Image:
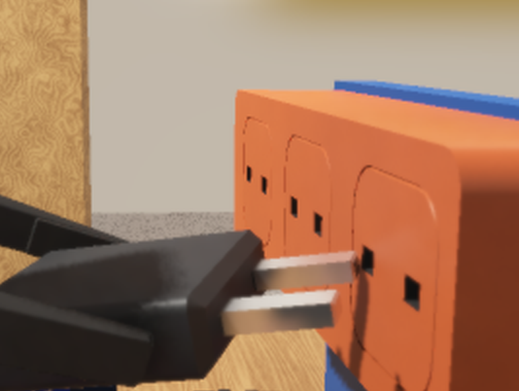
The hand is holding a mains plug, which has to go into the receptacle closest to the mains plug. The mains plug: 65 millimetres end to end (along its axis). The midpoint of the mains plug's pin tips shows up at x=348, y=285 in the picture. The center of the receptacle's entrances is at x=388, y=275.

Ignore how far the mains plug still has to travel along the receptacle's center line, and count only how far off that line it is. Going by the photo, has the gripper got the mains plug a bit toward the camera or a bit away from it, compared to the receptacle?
A bit away from the camera, 2.9 mm.

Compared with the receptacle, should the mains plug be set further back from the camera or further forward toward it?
Further forward

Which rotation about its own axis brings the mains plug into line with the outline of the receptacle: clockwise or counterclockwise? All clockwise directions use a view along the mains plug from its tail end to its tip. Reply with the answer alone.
counterclockwise

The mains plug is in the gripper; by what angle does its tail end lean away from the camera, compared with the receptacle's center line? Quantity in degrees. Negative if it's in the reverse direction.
+27

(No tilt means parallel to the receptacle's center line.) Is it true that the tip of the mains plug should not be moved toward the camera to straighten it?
Yes

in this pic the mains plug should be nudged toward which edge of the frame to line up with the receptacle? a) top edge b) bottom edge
a

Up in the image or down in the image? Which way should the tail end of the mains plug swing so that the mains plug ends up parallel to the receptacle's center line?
up

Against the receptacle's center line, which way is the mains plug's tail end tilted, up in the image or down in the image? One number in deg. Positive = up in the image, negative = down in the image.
-3

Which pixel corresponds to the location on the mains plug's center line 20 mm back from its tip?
x=233, y=296

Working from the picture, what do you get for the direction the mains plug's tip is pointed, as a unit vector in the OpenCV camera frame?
[0.96, -0.10, -0.26]

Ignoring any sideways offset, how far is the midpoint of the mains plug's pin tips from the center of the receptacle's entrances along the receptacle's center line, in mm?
6.0 mm

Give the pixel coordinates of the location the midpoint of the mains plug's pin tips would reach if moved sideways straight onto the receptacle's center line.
x=353, y=276

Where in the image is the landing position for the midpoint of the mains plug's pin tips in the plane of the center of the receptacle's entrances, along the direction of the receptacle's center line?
x=383, y=284
